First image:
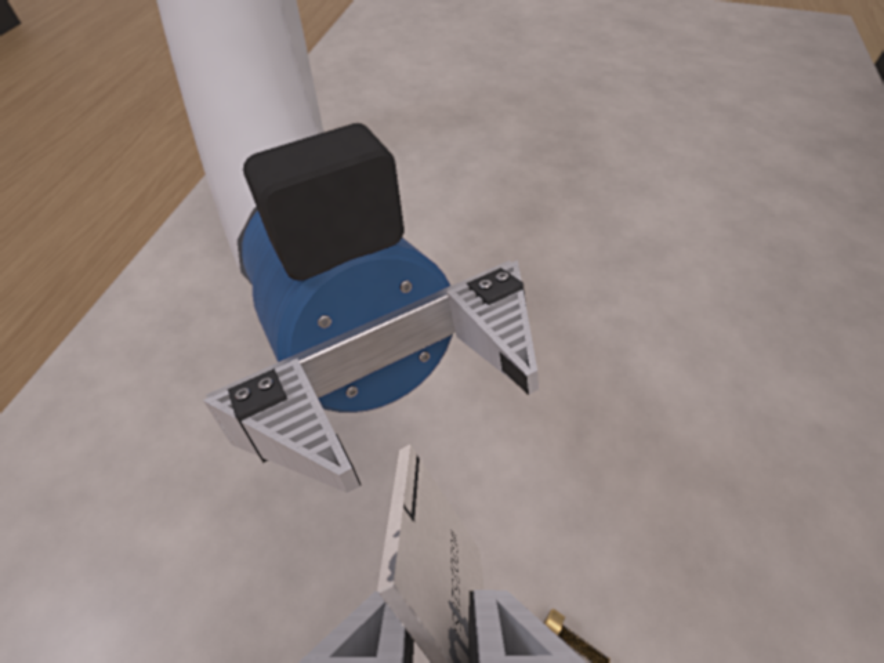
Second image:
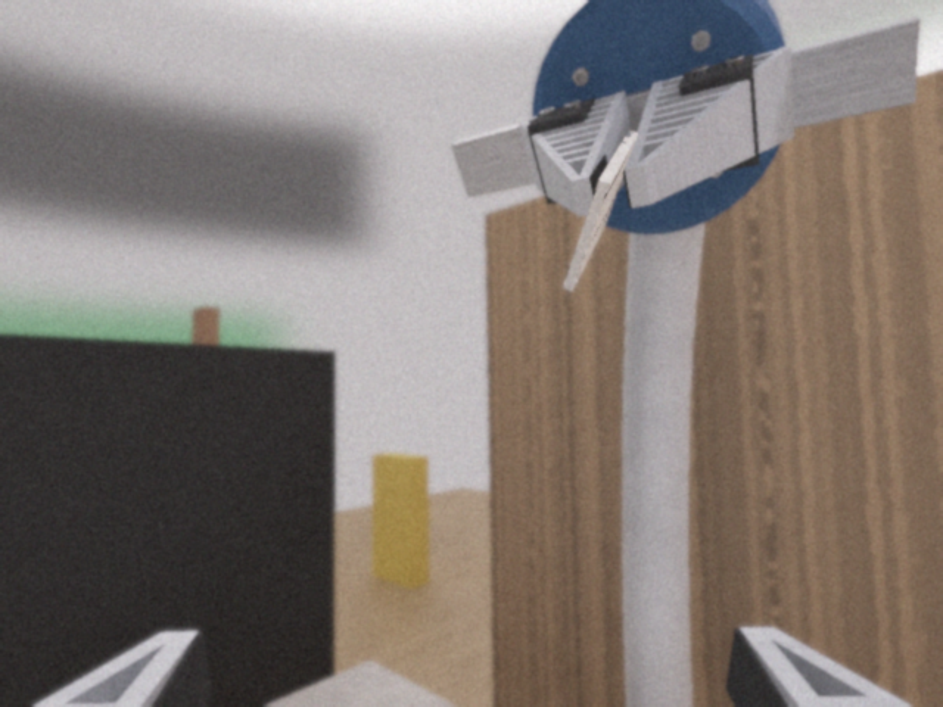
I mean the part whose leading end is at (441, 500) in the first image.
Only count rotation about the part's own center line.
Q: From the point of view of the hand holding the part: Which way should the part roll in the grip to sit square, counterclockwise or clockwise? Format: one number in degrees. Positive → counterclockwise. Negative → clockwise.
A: -30
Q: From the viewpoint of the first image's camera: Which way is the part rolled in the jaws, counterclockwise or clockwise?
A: Counterclockwise
